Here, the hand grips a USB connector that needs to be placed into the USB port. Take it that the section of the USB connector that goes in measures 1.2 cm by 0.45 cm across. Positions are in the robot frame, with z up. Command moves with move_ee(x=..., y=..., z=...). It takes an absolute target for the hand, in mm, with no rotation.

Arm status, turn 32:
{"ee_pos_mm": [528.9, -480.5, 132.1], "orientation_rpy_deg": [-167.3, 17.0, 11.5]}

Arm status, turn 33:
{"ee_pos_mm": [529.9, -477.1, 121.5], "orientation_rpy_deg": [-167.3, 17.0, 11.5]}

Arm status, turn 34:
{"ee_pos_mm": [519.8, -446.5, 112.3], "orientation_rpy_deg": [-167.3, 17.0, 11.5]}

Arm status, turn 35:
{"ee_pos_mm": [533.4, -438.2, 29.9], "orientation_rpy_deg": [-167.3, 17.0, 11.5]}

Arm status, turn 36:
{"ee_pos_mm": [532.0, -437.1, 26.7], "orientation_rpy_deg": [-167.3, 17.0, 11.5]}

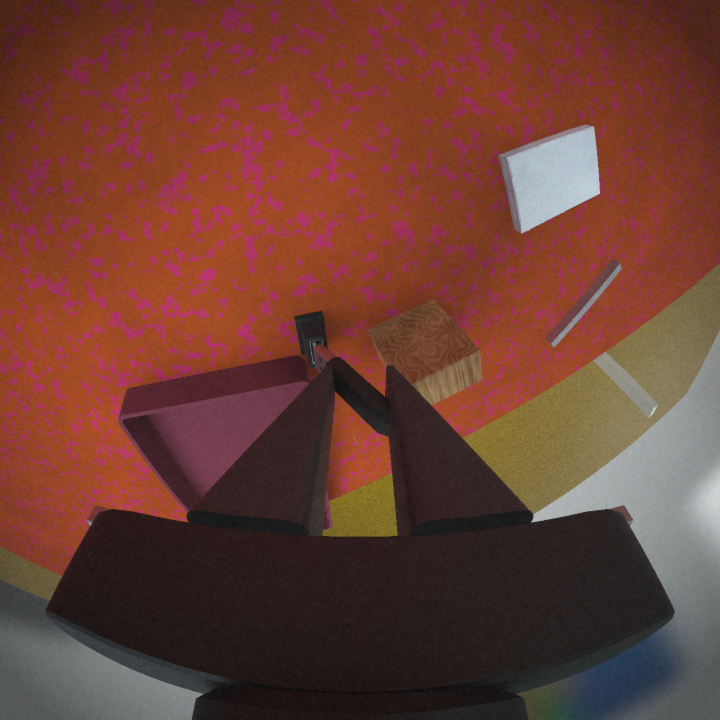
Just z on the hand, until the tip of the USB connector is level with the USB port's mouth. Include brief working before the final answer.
Now at [532.0, -437.1, 26.7]
Move by [0.0, 0.0, -2.7]
x: 532.0 + 0.0 = 532.0
y: -437.1 + 0.0 = -437.1
z: 26.7 - 2.7 = 24.0
=> move_ee(x=532.0, y=-437.1, z=24.0)
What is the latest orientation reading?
[-167.3, 17.0, 11.5]
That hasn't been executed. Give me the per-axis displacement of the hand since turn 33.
[2.1, 40.0, -94.8]
